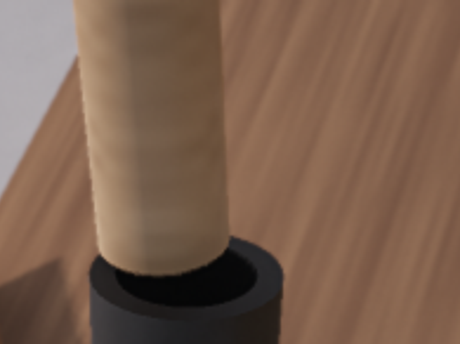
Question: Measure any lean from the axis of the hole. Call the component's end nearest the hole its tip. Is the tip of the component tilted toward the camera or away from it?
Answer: away

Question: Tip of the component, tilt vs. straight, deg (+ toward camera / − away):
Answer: -3°

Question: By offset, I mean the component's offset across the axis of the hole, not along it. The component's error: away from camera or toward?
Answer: Away from the camera.

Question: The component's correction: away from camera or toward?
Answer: Toward the camera.

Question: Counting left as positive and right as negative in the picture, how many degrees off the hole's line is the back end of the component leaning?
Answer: 4°

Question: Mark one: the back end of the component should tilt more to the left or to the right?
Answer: right

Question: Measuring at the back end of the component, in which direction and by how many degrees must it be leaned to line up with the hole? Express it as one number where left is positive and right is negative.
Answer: -4°

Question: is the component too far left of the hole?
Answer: yes
